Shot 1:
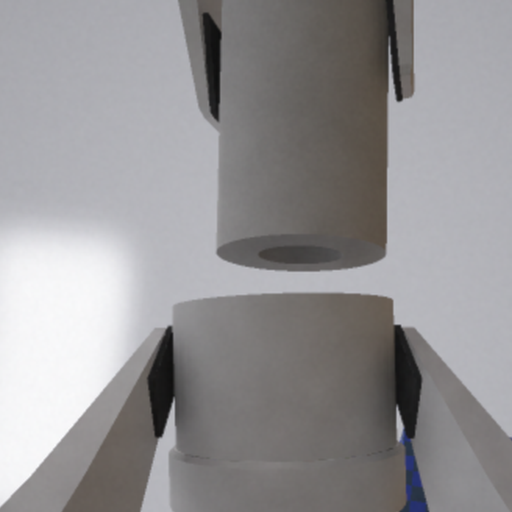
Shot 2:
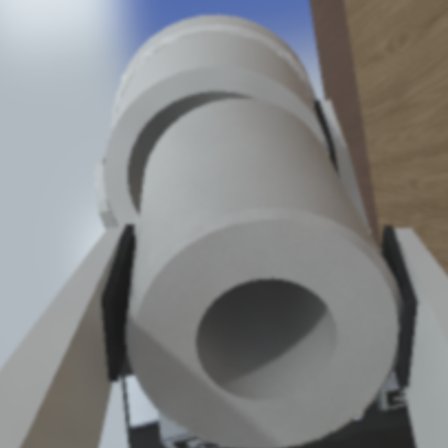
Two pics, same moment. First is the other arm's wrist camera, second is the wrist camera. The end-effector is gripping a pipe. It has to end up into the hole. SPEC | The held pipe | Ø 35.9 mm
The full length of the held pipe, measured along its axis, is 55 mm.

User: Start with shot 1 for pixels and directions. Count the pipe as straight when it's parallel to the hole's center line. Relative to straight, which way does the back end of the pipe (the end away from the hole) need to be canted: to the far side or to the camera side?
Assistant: Camera side
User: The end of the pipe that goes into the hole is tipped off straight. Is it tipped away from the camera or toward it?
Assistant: toward
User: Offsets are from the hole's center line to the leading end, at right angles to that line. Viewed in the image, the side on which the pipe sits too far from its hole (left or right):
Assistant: Right
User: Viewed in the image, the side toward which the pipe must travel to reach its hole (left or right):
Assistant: Left
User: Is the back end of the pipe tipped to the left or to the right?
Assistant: right
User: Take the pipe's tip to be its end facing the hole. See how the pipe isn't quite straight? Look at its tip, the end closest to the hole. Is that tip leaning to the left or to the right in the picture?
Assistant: Left
